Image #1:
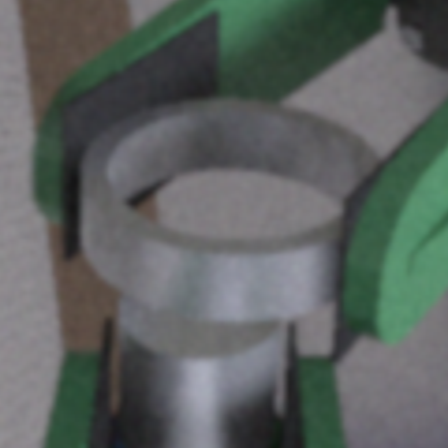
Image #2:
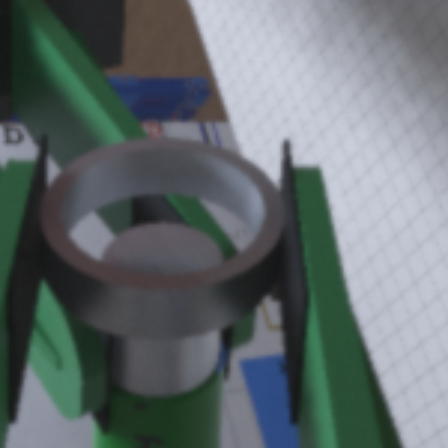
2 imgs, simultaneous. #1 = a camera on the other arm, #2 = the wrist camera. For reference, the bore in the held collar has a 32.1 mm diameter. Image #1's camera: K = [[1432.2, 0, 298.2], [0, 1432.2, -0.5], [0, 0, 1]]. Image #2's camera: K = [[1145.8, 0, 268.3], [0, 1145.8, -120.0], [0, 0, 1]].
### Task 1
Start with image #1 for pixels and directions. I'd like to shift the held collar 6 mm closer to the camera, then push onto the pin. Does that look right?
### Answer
Yes. It's already straight, so go ahead.
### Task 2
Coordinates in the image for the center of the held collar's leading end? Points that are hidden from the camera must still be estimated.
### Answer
(232, 232)
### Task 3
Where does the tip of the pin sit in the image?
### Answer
(201, 306)
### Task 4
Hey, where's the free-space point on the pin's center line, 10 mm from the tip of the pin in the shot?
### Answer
(203, 240)
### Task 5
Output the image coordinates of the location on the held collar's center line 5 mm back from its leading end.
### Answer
(234, 199)
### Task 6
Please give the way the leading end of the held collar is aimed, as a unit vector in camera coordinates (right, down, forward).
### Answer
[-0.06, 0.92, 0.39]
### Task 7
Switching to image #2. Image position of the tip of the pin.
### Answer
(162, 260)
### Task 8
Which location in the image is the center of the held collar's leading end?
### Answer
(161, 254)
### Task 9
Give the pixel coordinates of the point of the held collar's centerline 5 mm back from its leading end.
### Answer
(162, 228)
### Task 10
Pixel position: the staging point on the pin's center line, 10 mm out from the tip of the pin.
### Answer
(163, 211)
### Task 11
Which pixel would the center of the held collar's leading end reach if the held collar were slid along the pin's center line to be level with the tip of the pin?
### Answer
(160, 289)
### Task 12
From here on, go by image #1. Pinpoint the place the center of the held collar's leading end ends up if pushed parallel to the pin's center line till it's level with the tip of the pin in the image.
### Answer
(230, 277)
